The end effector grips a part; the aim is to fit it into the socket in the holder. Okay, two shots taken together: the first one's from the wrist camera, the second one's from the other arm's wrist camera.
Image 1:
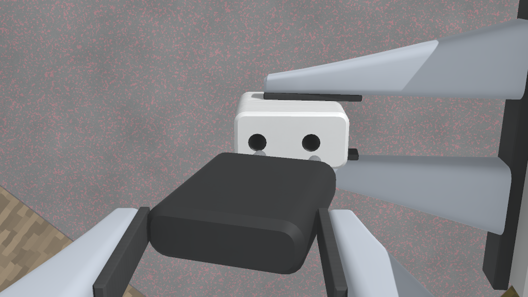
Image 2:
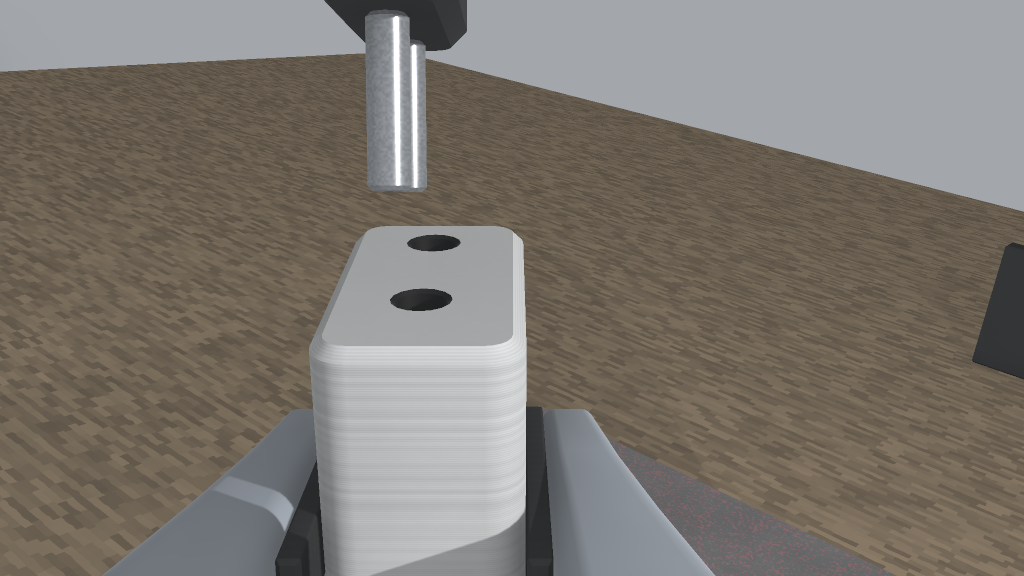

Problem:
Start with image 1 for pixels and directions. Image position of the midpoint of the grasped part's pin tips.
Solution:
(287, 158)
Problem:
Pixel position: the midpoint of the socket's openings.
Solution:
(284, 142)
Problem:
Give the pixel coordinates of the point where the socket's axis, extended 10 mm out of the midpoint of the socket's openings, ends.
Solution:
(284, 151)
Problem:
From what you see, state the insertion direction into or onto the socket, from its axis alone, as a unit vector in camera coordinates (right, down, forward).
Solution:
[0.01, -0.30, 0.95]
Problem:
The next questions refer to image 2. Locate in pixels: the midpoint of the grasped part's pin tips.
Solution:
(399, 191)
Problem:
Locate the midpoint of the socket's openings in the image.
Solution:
(428, 269)
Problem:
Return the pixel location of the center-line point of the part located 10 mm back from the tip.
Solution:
(398, 98)
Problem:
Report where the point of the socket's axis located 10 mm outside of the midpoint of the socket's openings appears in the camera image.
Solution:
(425, 183)
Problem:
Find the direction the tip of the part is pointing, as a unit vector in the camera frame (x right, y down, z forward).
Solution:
[0.00, 1.00, 0.09]
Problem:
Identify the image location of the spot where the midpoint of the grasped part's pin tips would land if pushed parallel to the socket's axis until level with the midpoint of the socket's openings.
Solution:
(402, 272)
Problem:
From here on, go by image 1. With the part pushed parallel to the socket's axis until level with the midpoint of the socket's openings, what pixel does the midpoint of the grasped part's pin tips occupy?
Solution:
(286, 150)
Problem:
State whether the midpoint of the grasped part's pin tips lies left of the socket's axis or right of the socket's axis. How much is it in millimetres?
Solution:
1 mm right
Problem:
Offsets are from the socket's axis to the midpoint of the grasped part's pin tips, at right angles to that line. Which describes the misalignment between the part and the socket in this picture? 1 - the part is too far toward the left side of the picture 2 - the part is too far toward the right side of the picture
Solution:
2
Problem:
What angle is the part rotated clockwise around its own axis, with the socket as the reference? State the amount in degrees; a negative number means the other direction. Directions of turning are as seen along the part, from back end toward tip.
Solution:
0
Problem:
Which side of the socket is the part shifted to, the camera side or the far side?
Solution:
The far side, 3 mm.
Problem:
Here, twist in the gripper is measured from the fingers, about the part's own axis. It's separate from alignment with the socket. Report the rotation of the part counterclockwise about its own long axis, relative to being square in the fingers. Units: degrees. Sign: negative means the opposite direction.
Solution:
0
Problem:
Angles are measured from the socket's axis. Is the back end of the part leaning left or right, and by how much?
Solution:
Left, 16°
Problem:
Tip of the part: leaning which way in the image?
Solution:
Right
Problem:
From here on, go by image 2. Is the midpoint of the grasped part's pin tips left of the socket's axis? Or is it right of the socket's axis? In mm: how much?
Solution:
3 mm left
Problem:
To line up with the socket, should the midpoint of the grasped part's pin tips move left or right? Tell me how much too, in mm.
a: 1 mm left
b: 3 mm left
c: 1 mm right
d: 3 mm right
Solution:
d
